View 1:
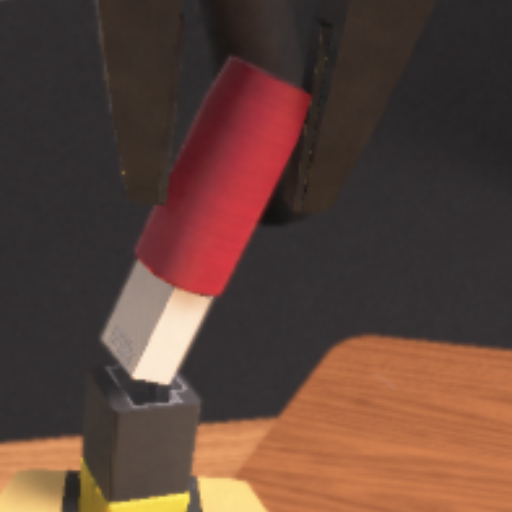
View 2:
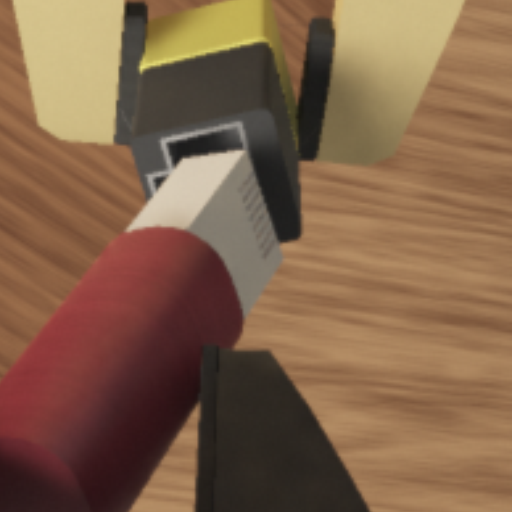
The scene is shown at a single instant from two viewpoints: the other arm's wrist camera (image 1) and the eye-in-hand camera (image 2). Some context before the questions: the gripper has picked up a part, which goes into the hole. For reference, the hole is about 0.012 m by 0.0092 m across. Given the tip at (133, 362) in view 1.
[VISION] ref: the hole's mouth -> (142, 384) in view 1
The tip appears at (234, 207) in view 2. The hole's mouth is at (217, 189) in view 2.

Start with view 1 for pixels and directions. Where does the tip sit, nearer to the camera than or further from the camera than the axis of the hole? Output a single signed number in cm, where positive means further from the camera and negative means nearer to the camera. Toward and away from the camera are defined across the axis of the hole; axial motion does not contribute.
-0.03

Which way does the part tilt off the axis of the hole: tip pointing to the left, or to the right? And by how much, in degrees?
Left, 19°

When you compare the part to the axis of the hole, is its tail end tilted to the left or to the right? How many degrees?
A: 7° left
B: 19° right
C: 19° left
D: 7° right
B

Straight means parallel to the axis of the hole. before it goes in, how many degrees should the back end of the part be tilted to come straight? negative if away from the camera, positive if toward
+6°

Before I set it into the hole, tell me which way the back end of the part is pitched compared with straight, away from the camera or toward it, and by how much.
Away from the camera by 6°

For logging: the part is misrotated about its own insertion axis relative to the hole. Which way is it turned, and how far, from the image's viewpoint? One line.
counterclockwise 5 degrees

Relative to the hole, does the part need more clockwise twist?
Yes.

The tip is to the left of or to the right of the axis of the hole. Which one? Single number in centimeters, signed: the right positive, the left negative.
-0.17

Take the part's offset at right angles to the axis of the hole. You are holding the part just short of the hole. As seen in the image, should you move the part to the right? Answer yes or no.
Yes
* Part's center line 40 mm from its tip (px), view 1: (254, 111)
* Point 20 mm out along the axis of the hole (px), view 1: (155, 261)
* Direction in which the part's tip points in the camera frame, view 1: [-0.40, 0.85, 0.35]
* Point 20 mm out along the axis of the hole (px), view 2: (212, 297)
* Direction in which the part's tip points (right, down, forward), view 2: [0.37, -0.55, 0.75]
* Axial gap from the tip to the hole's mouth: 0.37 cm
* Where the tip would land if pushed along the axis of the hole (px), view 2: (235, 189)
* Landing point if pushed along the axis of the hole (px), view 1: (131, 384)

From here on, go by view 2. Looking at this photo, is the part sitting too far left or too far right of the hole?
It's sitting too far right.

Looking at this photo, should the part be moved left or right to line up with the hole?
It should be moved left.
